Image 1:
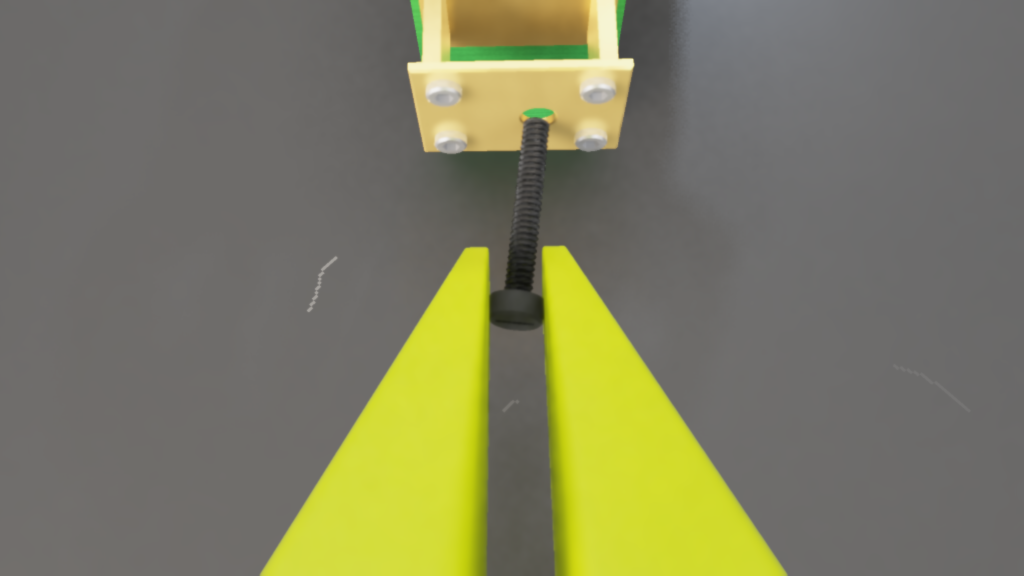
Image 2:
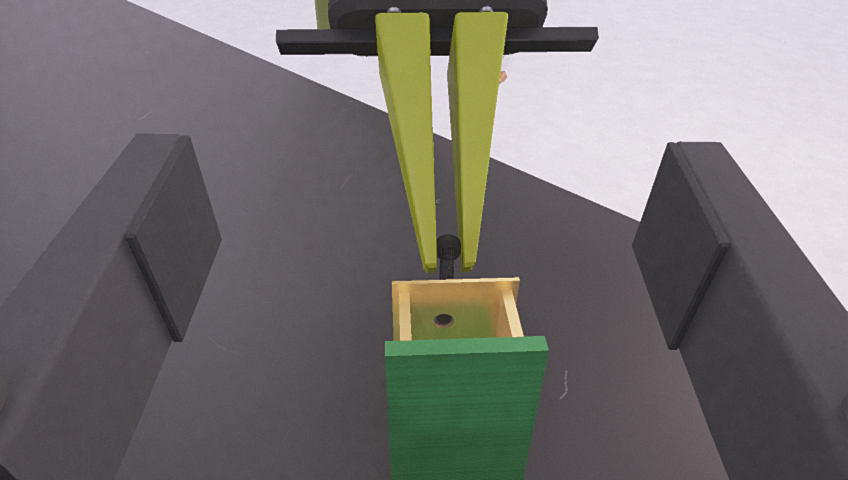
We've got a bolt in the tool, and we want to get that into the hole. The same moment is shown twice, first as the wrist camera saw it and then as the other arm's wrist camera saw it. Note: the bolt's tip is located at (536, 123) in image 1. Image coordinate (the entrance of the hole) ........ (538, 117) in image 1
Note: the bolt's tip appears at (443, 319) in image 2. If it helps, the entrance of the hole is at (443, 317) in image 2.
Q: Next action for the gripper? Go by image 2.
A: Tilt the bolt's rear end 6.8° left, pivoting on its leading end. Shift the bolt 1.3 mm towards the camera. Then guide it straight in.
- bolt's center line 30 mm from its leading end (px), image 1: (519, 277)
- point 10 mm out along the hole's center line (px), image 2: (440, 295)
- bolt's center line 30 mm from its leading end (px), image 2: (447, 258)
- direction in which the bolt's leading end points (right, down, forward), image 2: [-0.07, 0.61, -0.79]
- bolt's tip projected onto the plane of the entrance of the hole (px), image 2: (444, 320)
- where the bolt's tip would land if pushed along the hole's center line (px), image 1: (536, 121)
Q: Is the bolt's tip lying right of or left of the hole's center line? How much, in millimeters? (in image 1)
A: left, 0.4 mm
